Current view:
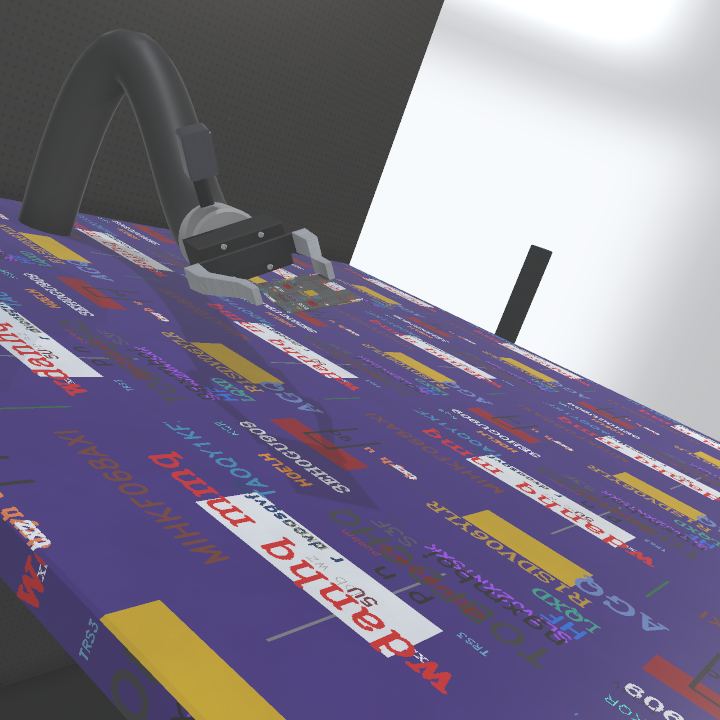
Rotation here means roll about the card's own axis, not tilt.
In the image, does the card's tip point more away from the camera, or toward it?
Toward
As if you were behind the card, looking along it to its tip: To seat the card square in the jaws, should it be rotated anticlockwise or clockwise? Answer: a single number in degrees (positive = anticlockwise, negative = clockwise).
-9
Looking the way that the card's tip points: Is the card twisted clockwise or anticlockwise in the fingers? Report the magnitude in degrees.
9 degrees anticlockwise
